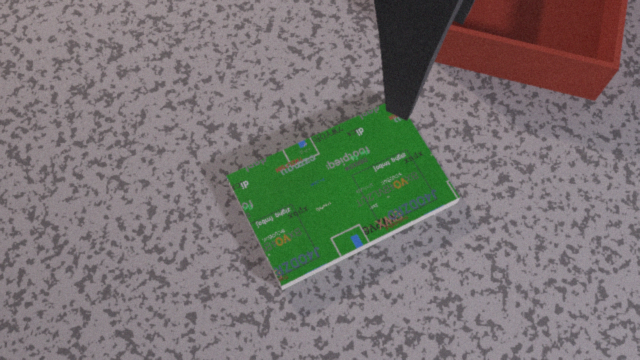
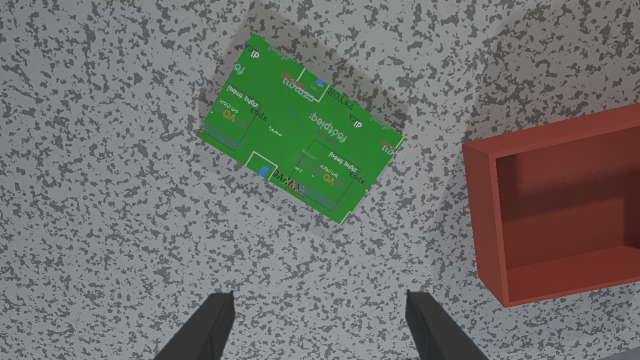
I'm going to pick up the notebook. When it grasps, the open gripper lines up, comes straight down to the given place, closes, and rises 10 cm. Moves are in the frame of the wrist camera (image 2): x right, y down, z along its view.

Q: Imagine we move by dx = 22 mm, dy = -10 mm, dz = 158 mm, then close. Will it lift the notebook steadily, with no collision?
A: No

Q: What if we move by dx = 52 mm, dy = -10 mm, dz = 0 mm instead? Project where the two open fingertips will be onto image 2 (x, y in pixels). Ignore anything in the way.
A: (405, 271) and (576, 271)

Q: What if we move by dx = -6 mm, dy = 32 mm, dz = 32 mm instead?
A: (241, 352) and (370, 352)

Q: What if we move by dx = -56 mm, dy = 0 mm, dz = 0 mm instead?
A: (48, 303) and (219, 303)

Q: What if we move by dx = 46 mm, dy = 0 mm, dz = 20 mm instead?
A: (375, 283) and (517, 282)

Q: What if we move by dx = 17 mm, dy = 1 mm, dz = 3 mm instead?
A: (290, 304) and (456, 303)

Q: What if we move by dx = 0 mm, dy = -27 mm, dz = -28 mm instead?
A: (200, 226) and (439, 226)
